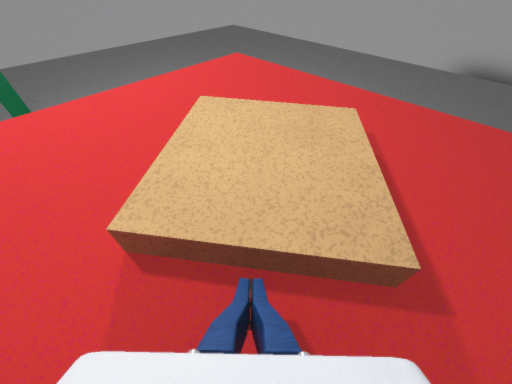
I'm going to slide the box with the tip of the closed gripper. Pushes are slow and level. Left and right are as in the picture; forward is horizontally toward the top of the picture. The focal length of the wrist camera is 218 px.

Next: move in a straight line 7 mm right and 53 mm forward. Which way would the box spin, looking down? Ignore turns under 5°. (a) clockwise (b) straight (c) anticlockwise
b

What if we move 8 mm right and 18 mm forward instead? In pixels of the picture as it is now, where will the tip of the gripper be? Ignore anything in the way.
[264, 262]
